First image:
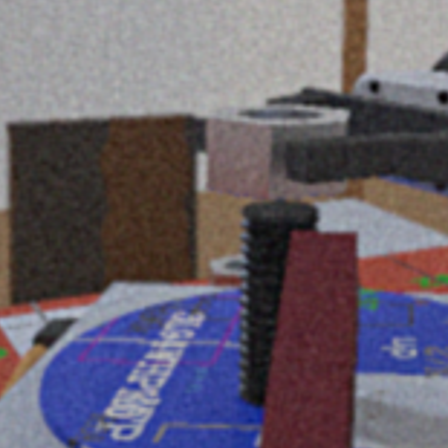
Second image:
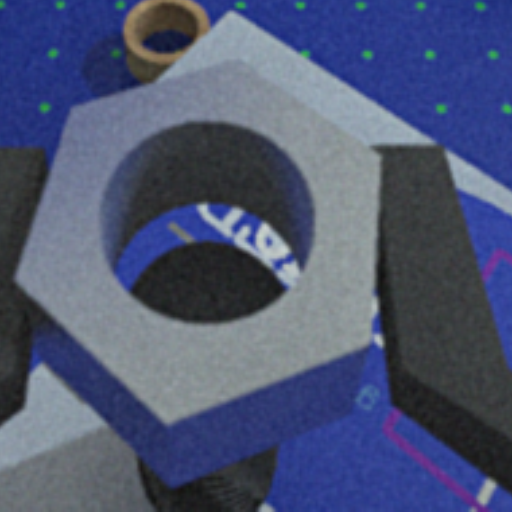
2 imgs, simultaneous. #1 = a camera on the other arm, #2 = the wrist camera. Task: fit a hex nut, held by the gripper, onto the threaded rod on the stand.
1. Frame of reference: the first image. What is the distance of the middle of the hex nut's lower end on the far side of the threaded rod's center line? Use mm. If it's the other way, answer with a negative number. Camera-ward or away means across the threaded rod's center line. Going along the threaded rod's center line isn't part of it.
-0.2

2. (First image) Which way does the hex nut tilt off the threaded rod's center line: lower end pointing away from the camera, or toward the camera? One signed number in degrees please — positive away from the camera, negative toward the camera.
0
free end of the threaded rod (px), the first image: [280, 208]
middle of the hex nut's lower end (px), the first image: [279, 183]
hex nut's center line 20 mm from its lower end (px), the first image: [280, 115]
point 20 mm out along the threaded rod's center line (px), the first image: [281, 140]
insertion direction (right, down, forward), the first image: [-0.03, 0.99, 0.12]
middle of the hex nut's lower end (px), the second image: [207, 293]
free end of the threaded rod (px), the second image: [207, 320]
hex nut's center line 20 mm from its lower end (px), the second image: [207, 216]
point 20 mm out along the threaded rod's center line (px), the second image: [206, 249]
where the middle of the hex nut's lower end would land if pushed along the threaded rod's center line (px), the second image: [207, 317]
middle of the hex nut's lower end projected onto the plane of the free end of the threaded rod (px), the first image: [279, 208]

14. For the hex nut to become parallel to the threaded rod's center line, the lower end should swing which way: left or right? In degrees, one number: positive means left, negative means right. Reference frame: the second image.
0
